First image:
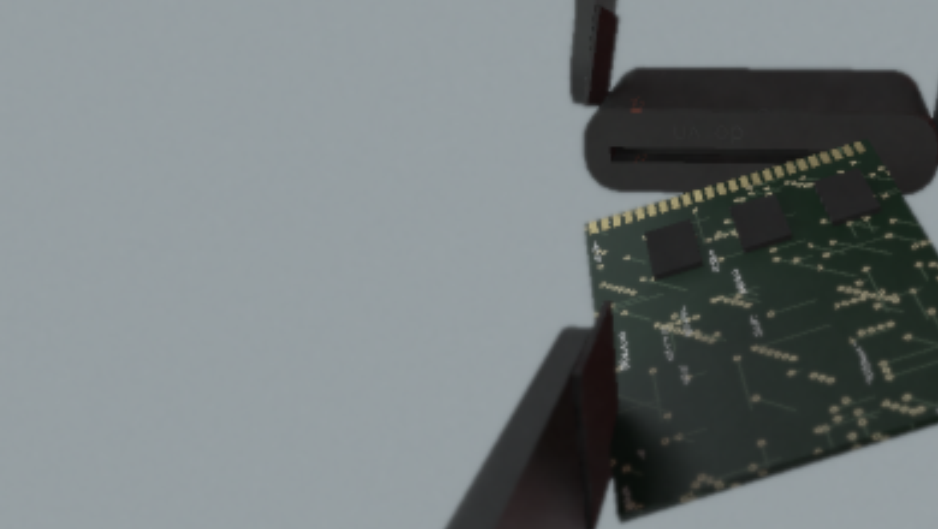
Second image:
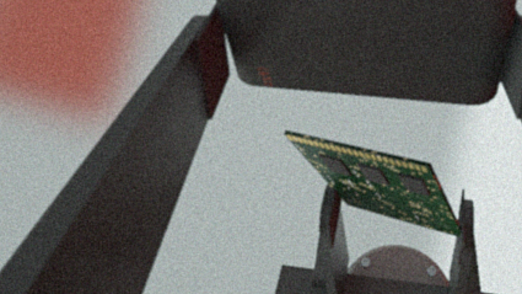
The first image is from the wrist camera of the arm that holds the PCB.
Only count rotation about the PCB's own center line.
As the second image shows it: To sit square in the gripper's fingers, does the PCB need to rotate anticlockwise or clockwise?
Anticlockwise
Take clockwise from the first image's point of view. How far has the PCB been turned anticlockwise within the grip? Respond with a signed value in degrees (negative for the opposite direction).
+13
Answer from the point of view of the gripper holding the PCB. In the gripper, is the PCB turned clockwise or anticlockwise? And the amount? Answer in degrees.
Anticlockwise, 13°
